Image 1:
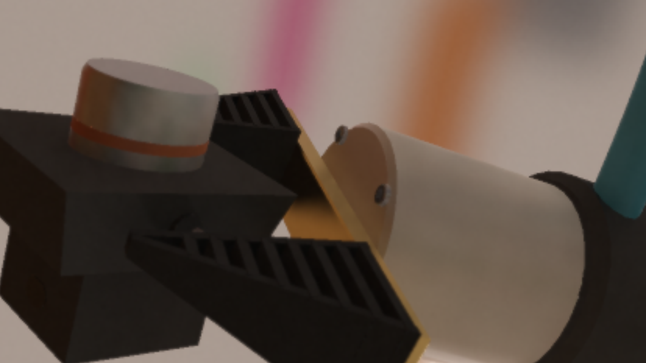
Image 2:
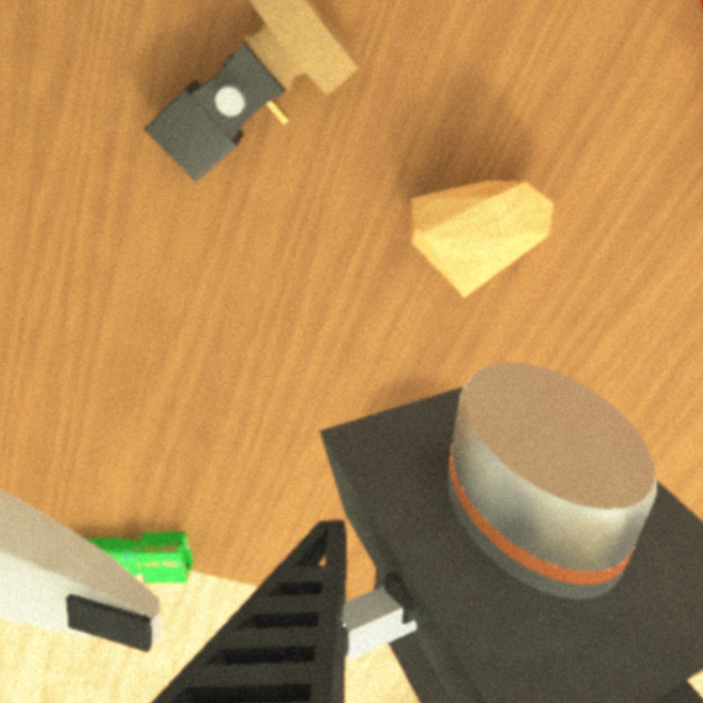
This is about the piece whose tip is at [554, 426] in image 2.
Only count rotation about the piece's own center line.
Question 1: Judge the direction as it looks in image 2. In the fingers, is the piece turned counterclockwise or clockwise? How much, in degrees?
27° counterclockwise
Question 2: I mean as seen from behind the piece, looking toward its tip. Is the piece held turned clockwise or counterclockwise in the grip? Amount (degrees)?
27° clockwise
